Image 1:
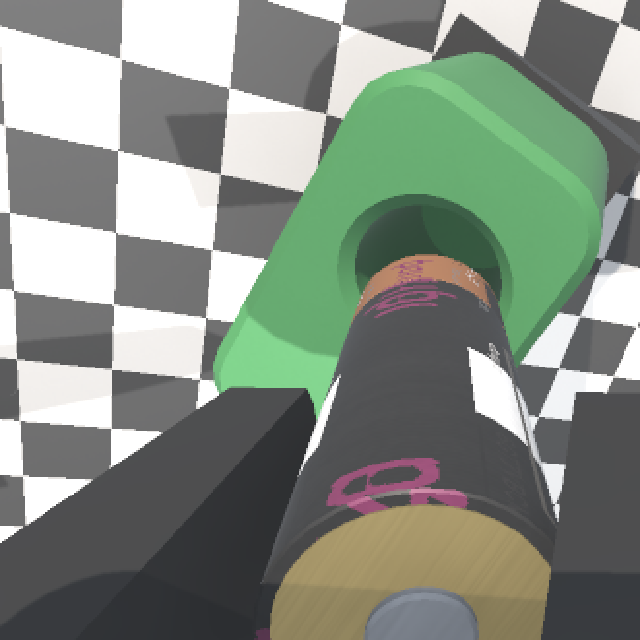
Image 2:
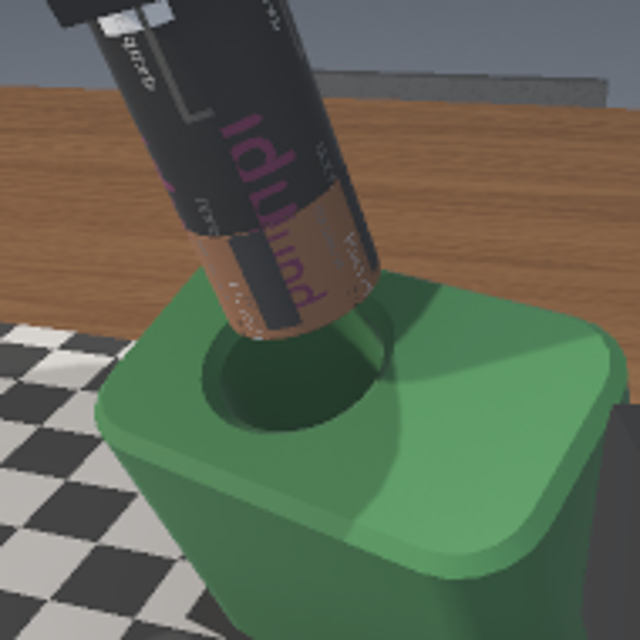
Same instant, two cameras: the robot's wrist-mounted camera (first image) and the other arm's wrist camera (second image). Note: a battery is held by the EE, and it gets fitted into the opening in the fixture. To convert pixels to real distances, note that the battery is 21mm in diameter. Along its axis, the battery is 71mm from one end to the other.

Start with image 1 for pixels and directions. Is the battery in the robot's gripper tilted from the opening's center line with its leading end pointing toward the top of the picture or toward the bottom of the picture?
down
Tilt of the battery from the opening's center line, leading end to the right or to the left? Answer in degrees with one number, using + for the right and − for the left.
-13
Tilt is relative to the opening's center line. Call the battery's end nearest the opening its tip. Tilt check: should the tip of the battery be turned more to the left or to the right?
right
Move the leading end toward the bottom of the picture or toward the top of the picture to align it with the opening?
up
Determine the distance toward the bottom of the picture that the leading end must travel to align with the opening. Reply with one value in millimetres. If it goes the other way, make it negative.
-4
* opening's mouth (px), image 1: [425, 282]
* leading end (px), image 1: [430, 324]
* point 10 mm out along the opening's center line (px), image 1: [409, 304]
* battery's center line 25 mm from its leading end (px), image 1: [428, 385]
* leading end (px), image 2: [304, 292]
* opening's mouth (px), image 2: [296, 354]
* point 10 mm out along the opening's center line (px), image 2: [274, 302]
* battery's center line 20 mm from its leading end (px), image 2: [247, 153]
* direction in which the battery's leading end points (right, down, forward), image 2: [0.32, 0.74, 0.59]
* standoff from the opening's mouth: 8 mm
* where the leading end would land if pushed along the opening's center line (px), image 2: [322, 336]
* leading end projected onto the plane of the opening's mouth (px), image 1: [442, 305]
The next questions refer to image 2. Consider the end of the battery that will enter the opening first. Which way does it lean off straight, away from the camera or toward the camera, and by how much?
Toward the camera, 13°
